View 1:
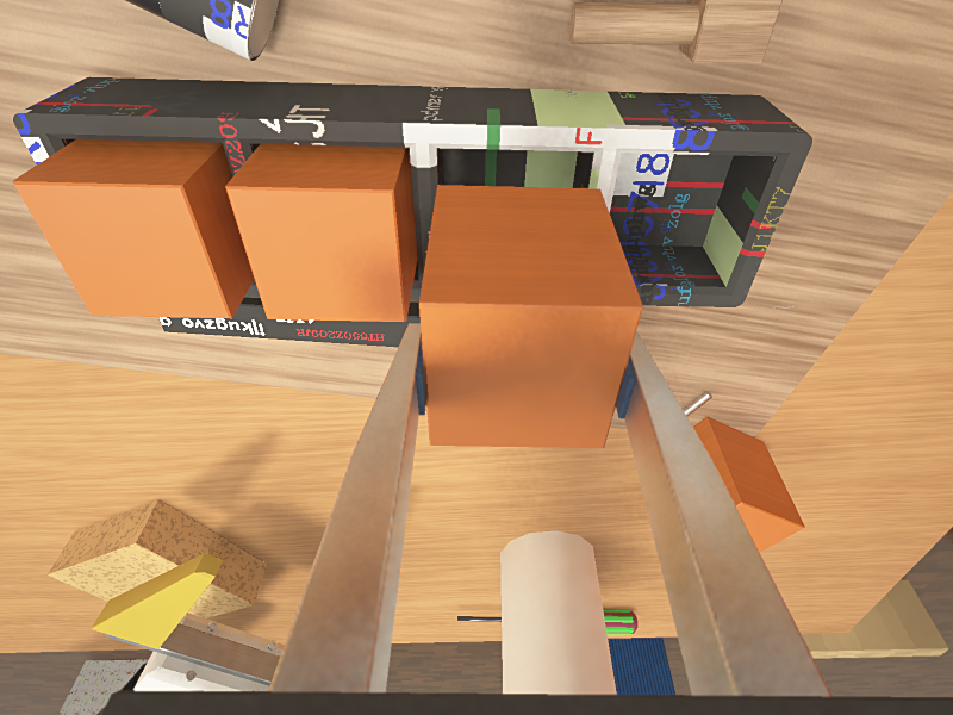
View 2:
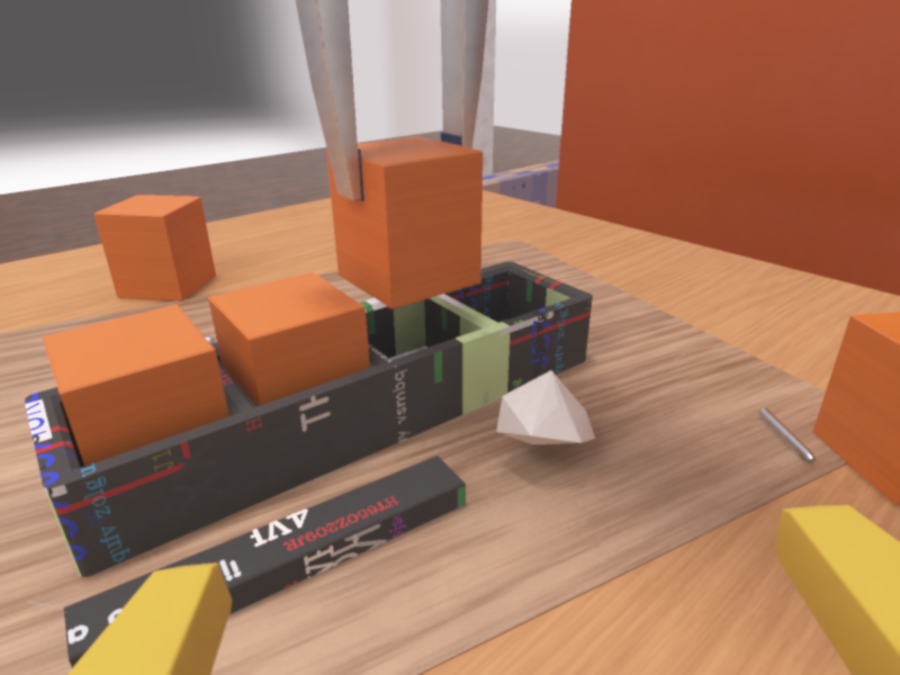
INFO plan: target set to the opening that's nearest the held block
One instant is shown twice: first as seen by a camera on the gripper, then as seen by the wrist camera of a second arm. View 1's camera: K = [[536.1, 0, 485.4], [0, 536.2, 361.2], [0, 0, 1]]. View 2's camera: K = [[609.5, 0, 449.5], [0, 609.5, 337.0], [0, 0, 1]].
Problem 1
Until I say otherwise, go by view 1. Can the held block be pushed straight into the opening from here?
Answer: Yes. It's lined up and straight, so push it straight in.
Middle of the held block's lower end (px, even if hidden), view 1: (514, 256)
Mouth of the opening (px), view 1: (511, 225)
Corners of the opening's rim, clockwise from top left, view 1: (436, 150), (595, 154), (573, 287), (441, 284)
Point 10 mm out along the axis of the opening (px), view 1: (512, 241)
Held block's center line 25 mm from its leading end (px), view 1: (518, 309)
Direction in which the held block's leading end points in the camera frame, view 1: [0.00, -0.67, 0.74]
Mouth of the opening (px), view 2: (409, 320)
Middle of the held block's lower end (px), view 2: (408, 280)
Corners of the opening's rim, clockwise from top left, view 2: (337, 316), (423, 291), (484, 325), (392, 357)
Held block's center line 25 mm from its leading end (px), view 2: (406, 220)
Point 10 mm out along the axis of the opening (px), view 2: (409, 299)
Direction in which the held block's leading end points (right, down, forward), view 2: [0.01, 0.89, 0.46]
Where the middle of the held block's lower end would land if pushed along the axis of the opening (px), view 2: (410, 320)
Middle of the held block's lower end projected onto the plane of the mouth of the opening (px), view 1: (511, 225)
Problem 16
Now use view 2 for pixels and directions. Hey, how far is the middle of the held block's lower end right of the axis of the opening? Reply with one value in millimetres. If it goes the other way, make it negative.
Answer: +0.1
